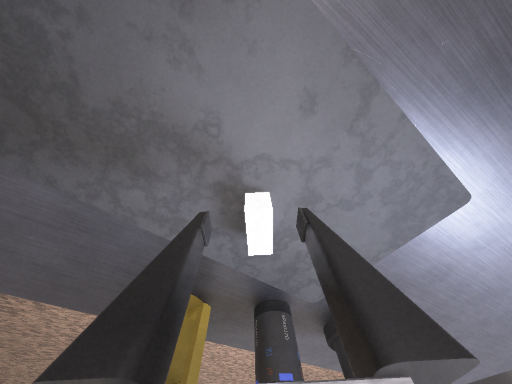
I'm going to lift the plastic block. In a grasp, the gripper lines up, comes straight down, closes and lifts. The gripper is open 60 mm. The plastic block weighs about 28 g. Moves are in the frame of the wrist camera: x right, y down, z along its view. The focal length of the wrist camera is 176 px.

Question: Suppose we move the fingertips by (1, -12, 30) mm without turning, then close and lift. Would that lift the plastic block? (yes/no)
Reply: yes

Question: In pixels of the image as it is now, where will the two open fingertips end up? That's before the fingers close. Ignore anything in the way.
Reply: (220, 200) and (289, 198)

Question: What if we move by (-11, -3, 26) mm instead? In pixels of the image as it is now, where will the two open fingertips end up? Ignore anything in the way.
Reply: (205, 211) and (276, 209)

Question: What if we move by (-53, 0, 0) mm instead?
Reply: (134, 220) and (220, 217)

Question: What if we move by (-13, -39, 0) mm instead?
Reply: (192, 163) and (278, 160)

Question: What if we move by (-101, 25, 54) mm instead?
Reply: (123, 236) and (184, 233)

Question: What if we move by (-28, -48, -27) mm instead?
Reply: (145, 139) and (257, 136)

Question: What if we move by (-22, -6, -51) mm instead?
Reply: (124, 226) and (273, 220)

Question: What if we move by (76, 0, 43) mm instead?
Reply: (303, 213) and (366, 210)
